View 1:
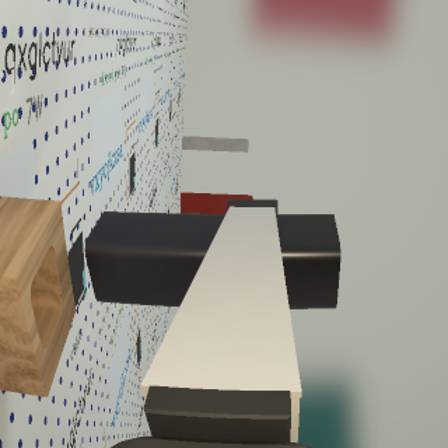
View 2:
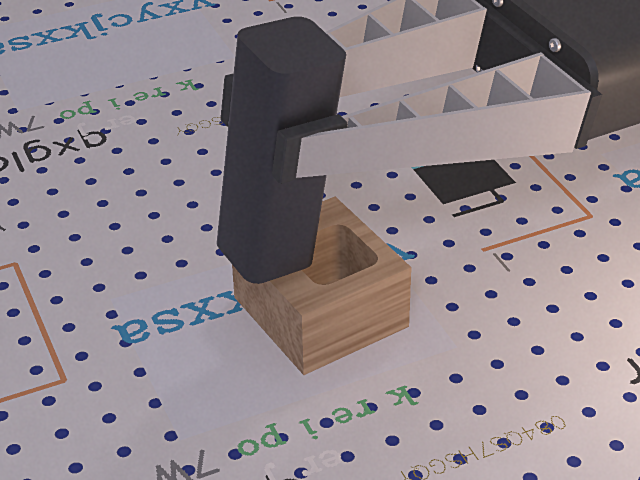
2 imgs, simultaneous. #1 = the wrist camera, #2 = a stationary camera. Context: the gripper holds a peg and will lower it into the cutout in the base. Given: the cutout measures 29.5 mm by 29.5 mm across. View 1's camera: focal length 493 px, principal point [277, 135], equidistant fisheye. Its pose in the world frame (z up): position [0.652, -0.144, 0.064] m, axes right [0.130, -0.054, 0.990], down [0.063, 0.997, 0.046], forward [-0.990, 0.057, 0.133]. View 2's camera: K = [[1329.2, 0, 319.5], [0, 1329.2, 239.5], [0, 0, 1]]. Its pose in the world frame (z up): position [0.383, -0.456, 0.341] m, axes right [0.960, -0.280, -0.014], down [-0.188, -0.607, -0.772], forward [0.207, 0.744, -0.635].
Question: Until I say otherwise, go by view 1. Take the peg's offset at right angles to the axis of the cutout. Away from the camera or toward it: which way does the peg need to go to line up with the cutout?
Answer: toward
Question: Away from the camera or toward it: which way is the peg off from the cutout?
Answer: away
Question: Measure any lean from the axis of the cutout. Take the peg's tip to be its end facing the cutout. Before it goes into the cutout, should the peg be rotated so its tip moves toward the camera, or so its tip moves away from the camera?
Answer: It should be rotated so its tip moves toward the camera.
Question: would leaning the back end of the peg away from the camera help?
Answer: yes
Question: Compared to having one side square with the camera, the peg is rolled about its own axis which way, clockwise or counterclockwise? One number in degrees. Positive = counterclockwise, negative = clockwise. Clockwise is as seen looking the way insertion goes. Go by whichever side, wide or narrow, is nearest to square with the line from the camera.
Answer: 35
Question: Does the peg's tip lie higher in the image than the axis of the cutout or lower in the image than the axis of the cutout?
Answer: higher
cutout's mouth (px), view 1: [47, 296]
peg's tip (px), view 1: [101, 255]
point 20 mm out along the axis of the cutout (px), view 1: [101, 301]
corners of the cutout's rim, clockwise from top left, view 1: [53, 240], [63, 303], [44, 354], [28, 288]
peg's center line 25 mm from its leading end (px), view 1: [162, 259]
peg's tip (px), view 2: [264, 251]
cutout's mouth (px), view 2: [331, 253]
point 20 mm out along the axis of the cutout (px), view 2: [330, 213]
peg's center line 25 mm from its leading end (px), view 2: [271, 200]
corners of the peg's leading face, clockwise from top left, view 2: [211, 239], [277, 218], [318, 264], [250, 287]
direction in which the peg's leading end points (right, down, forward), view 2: [-0.13, 0.76, 0.64]
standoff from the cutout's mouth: 14.2 mm
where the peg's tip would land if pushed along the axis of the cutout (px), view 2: [265, 280]
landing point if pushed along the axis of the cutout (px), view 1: [68, 253]
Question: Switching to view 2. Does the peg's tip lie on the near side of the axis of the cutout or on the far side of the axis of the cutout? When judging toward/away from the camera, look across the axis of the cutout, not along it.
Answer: near side
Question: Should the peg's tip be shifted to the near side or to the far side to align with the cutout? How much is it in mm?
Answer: 14.4 mm to the far side
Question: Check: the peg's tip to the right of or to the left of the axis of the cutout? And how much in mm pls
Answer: 25.4 mm left
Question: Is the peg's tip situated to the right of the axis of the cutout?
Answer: no
